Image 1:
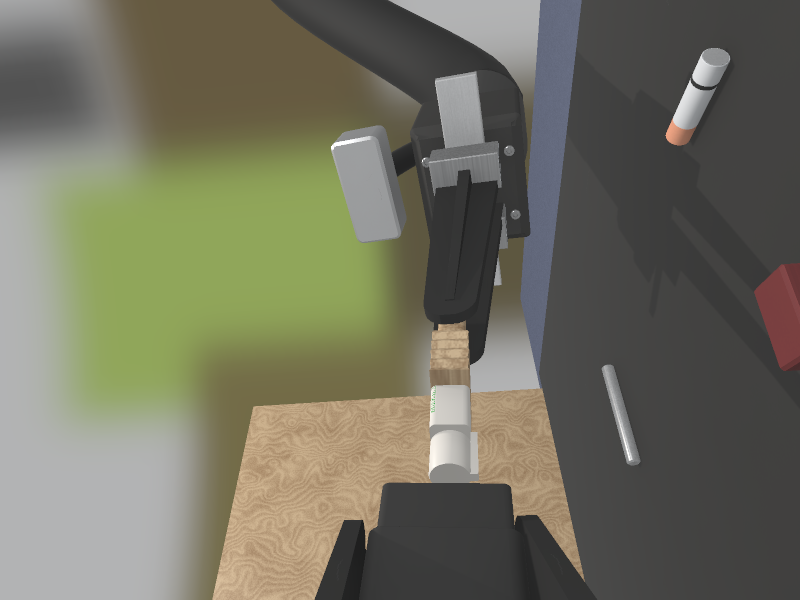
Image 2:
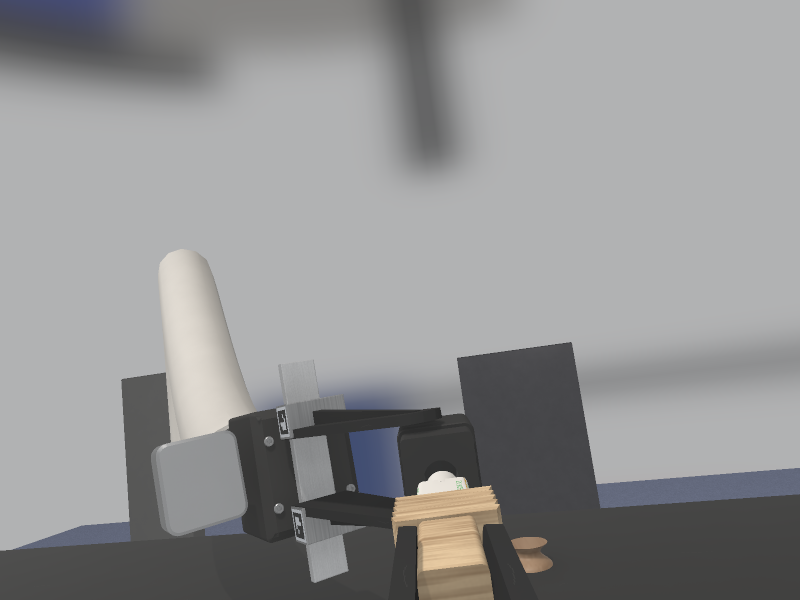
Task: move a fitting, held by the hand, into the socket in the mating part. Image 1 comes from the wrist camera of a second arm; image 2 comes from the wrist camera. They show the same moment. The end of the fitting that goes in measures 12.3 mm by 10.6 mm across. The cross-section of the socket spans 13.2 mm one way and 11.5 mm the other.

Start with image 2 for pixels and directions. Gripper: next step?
It's lined up and straight, so slide it straight in.
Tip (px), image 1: (450, 477)
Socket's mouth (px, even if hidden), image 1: (448, 518)
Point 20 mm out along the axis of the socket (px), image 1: (449, 451)
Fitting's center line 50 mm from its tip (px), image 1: (452, 350)
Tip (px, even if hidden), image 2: (442, 487)
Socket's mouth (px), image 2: (441, 477)
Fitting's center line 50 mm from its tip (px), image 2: (449, 545)
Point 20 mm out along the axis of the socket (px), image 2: (443, 494)
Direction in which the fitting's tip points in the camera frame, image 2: [0.04, 0.07, 1.00]
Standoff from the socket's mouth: 11.9 mm
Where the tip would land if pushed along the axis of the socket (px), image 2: (441, 478)
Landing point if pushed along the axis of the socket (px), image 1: (449, 519)
